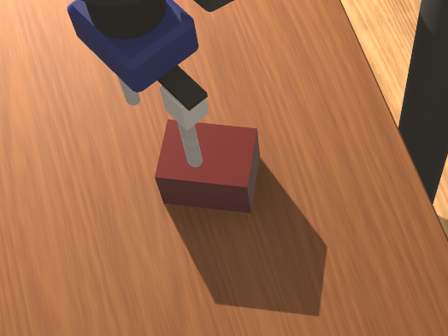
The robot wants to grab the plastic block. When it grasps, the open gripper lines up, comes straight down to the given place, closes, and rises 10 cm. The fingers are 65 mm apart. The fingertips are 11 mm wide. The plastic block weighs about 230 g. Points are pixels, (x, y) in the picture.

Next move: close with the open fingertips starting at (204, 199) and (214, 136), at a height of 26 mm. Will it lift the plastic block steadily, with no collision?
Yes.
